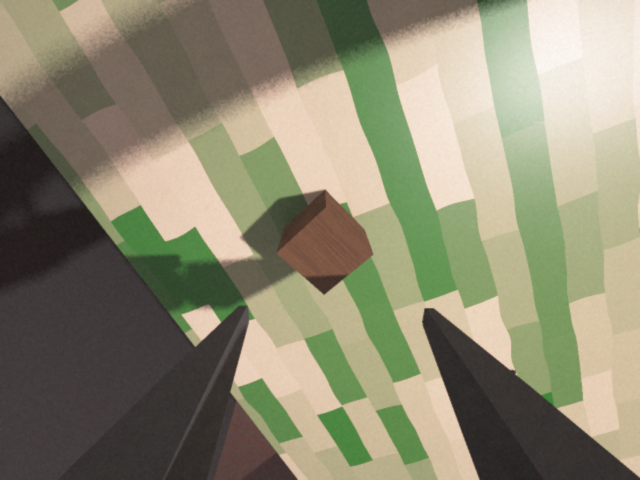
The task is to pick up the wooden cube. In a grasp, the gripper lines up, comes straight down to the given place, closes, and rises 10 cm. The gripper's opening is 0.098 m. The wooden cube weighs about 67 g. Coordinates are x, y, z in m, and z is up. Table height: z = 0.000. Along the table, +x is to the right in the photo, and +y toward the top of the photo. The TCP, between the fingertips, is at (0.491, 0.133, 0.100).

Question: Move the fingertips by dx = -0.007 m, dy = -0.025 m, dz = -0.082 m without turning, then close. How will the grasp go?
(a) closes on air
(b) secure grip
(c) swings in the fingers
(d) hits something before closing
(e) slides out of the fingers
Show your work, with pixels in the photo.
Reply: Open fingertips: (263, 277) and (380, 278)
Their height above the table: 0.018 m
Way in: clear.
The fingers overlap it by 0.030 m from their tips.
They meet a corner or a slope.
That's too steep for friction to hold.
Answer: e
